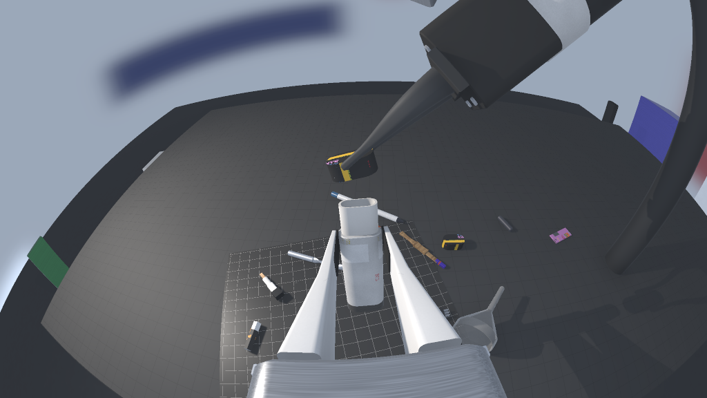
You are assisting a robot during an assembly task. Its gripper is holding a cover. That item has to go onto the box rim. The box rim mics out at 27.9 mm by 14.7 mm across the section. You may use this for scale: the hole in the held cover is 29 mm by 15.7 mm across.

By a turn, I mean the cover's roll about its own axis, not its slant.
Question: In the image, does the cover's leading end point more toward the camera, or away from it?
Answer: Away

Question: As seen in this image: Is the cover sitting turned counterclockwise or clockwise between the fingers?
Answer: Counterclockwise
